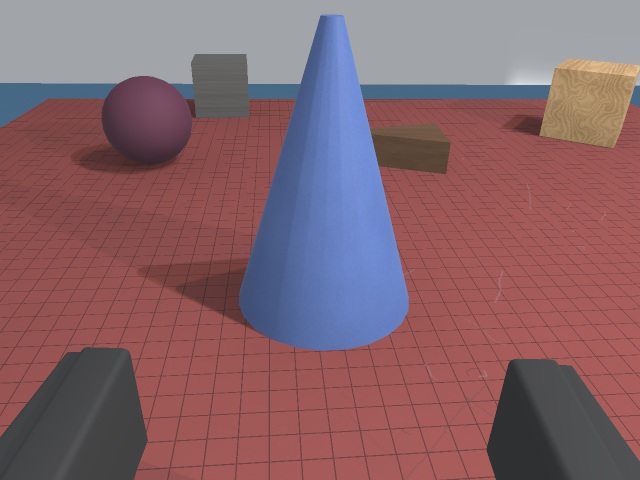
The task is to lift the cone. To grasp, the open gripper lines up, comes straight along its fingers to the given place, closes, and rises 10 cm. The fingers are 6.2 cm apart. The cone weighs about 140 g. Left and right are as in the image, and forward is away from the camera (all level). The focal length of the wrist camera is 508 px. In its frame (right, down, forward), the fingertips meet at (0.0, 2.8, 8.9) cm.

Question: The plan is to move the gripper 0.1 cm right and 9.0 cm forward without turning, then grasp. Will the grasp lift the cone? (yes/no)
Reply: no

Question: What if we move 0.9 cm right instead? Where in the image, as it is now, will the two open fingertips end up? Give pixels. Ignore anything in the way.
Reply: (190, 398) and (545, 407)

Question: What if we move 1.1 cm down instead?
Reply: (149, 441) and (484, 450)

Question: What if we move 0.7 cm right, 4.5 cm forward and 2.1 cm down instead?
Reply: (230, 329) and (458, 335)

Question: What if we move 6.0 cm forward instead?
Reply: (207, 235) and (430, 241)

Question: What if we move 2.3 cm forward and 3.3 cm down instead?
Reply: (190, 425) and (441, 432)

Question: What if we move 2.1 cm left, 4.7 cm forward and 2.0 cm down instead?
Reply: (128, 321) and (354, 327)

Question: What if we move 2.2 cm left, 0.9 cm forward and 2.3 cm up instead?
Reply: (1, 255) and (372, 265)
